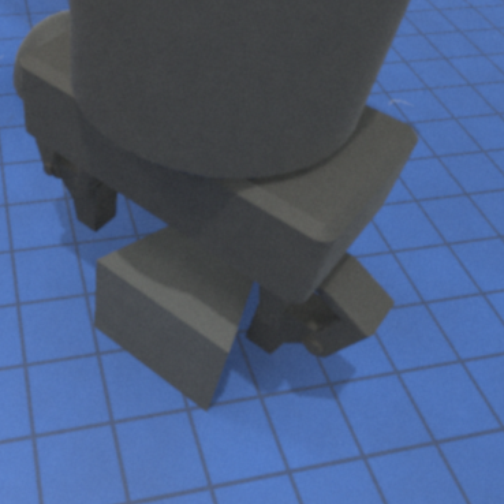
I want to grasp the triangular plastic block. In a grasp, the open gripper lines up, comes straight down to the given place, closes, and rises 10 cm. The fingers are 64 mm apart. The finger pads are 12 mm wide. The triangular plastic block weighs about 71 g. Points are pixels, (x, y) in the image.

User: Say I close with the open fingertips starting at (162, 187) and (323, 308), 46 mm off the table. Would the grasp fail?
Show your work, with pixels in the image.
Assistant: Way in: clear.
Between the pads: nothing. They close 7 mm short of it.
Answer: Yes
